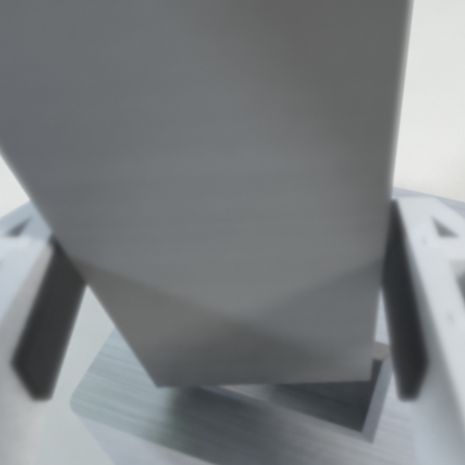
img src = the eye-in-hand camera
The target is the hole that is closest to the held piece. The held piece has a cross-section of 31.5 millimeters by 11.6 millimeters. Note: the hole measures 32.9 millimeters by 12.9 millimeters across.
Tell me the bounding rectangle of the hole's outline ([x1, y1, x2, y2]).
[164, 300, 384, 427]

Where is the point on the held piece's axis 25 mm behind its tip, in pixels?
(239, 253)

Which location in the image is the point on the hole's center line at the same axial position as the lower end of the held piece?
(272, 343)

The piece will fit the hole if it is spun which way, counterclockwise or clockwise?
clockwise

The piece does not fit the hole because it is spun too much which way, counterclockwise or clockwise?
counterclockwise

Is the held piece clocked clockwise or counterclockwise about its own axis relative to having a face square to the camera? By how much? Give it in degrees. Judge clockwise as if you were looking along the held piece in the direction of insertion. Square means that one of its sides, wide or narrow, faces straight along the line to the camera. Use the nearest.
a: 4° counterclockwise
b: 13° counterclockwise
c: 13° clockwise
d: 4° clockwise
c

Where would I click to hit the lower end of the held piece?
(262, 348)

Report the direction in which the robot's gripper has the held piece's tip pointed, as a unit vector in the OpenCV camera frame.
[0.08, 0.55, 0.83]

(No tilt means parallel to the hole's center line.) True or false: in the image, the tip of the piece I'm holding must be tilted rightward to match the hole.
False

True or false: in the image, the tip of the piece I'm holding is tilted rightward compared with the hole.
True

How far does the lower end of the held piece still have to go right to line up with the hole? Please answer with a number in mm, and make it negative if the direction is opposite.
2

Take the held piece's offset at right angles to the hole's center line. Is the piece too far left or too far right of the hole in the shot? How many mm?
Left, 2 mm

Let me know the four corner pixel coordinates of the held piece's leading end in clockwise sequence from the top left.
(165, 319), (363, 311), (370, 380), (156, 388)

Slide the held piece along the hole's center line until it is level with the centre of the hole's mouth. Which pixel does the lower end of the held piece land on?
(264, 363)

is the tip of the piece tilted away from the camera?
yes

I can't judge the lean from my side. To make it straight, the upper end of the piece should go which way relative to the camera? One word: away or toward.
away

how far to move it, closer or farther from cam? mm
farther, 1 mm

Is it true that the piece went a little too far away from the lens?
No

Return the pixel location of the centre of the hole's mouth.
(274, 359)

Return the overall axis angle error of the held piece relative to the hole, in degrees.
4°
